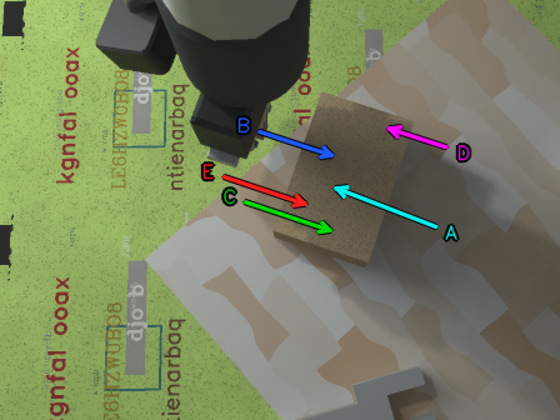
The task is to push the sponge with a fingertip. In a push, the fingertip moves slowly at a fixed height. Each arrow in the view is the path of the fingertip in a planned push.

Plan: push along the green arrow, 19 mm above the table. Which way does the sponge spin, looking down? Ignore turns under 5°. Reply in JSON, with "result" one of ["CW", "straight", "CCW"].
{"result": "CCW"}
